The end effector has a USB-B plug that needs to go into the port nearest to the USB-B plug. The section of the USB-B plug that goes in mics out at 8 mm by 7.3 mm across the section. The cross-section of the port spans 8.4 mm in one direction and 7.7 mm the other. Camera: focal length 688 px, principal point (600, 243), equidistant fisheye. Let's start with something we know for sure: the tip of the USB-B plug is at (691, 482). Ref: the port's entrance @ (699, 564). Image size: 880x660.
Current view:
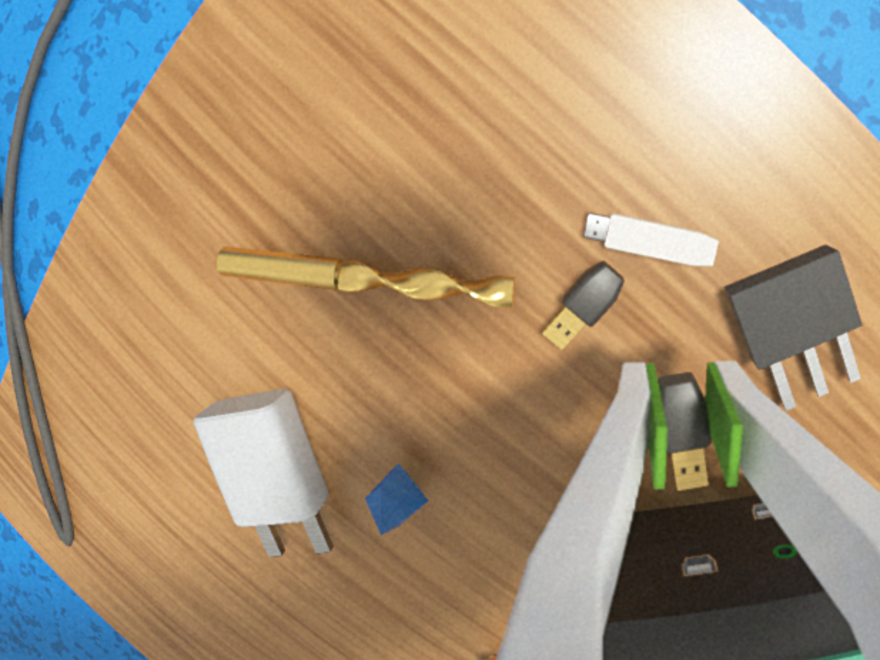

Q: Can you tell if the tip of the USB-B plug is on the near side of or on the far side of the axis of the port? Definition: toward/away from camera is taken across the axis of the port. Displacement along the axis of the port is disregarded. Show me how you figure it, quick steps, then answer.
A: Tip at (691, 482), port at (699, 564)
Gap along the axis ≈ 25.0 mm
Pushed straight in, it lands at (697, 558)
Its miss has a component of 6.5 px to the far side
Scale that way ≈ 2.06 px/mm
Offset = 6.5 / 2.06 = 3.2 mm
So: far side
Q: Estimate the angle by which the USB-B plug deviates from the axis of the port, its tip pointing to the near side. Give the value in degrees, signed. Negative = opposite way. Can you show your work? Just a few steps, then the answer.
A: Tip at (691, 482)
20 mm back along its center line: (681, 413)
If it were straight, that would be at (685, 414)
The difference has a component of 0.8 px to the far side
At about 1.57 px/mm, that's 0.8 / 1.57 = 0.5 mm
Its tail end leans asin(0.5 / 20) = 1° that way, so its tip points to the near side
So: 1
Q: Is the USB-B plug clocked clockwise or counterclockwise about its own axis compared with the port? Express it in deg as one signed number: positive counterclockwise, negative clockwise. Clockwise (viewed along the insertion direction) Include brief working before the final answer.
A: Across its tip, its midline runs from (676, 485) to (706, 479)
Matched to the port, that would run from (676, 485) to (706, 479)
So it's rolled about 0°
So: 0
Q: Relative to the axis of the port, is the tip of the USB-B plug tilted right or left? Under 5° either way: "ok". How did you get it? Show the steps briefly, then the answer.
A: Tip at (691, 482)
20 mm back along its center line: (681, 413)
If it were straight, that would be at (685, 414)
The difference has a component of 3.9 px left
At about 3.97 px/mm, that's 3.9 / 3.97 = 1.0 mm
Its tail end leans asin(1.0 / 20) = 3° that way, so its tip points right
So: ok
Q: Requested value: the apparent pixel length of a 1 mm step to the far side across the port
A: 2.1
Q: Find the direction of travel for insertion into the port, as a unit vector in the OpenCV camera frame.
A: [0.12, 0.98, 0.15]
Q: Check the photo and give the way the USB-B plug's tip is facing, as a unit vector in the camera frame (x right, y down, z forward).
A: [0.17, 0.98, 0.12]
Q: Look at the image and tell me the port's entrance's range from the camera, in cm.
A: 19.5 cm
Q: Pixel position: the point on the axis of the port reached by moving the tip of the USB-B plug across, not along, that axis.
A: (693, 488)
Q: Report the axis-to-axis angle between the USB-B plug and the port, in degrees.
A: 3°
